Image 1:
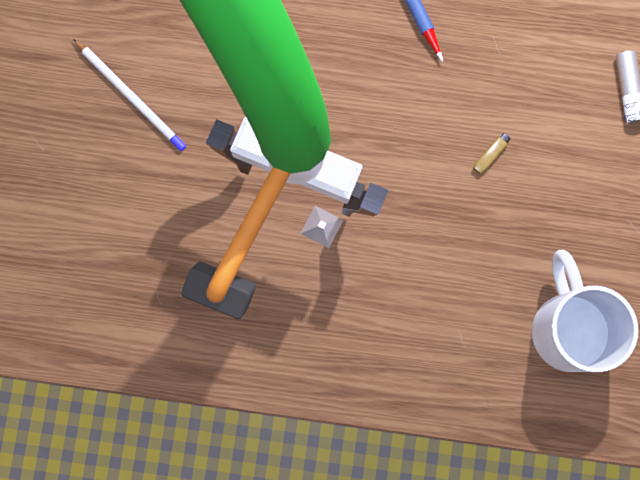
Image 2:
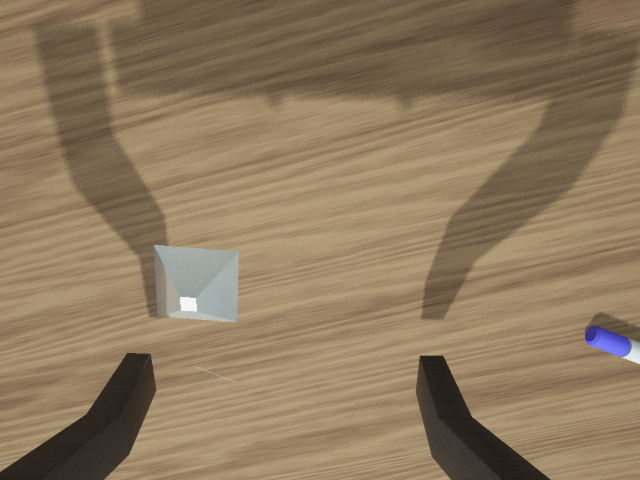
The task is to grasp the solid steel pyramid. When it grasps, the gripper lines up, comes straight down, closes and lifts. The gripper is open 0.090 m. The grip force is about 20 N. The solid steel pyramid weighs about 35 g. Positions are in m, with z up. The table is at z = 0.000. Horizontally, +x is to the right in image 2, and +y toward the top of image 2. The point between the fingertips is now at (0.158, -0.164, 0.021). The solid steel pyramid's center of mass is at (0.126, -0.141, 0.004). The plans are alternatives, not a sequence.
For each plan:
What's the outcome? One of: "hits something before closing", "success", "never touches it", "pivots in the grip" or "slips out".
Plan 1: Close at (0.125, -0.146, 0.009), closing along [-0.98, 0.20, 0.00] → slips out
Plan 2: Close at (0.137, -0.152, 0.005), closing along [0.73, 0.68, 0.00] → slips out
